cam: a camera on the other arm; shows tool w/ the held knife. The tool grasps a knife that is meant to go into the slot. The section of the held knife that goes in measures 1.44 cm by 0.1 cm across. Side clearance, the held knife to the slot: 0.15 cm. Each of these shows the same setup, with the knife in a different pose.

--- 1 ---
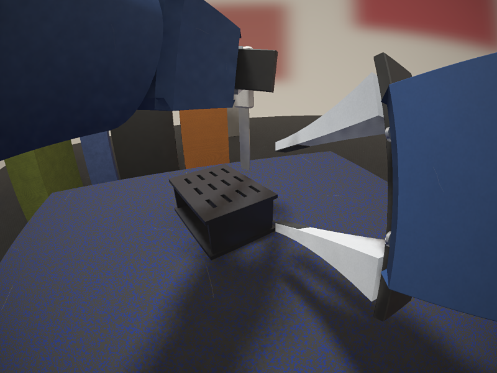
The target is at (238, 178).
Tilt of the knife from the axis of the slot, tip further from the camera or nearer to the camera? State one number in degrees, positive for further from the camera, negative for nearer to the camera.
0
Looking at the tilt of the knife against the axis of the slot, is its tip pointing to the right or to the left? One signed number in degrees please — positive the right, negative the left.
0
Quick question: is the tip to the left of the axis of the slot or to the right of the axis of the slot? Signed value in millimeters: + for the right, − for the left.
+8
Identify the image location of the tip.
(245, 169)
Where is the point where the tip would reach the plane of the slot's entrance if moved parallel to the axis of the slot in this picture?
(245, 178)
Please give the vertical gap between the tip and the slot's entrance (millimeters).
11 mm

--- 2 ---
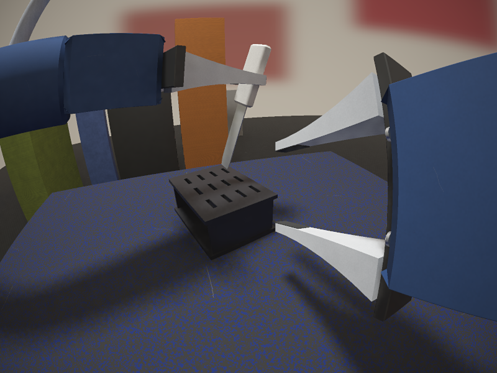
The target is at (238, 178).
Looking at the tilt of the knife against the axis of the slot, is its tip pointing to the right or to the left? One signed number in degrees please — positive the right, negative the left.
-18
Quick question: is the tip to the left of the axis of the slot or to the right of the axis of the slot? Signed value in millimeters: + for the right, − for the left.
-14
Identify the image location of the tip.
(224, 166)
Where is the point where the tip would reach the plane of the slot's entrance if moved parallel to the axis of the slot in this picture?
(225, 182)
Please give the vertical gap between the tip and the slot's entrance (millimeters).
18 mm

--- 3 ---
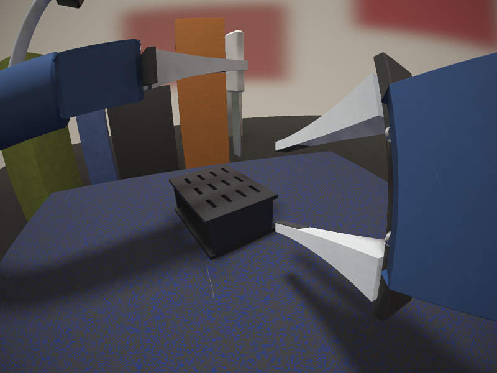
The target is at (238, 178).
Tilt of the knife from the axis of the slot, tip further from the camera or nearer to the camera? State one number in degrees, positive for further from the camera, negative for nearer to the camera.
0
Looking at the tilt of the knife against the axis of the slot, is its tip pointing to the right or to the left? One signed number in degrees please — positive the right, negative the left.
0
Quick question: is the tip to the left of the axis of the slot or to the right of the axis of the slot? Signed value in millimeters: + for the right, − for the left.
0
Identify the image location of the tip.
(237, 155)
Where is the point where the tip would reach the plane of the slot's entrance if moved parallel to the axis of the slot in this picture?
(238, 178)
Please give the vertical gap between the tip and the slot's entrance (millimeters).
27 mm
